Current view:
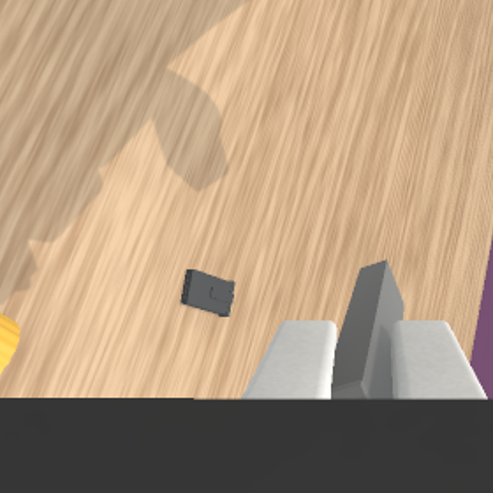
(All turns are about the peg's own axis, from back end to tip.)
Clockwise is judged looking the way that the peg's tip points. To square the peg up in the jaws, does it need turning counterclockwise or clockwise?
Clockwise
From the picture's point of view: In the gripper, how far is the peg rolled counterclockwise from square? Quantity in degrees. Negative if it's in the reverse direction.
21
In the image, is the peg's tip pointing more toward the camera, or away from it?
Away
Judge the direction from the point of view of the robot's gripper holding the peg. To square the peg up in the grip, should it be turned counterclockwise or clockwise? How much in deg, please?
21° clockwise
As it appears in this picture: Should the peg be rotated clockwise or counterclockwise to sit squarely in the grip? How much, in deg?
21° clockwise
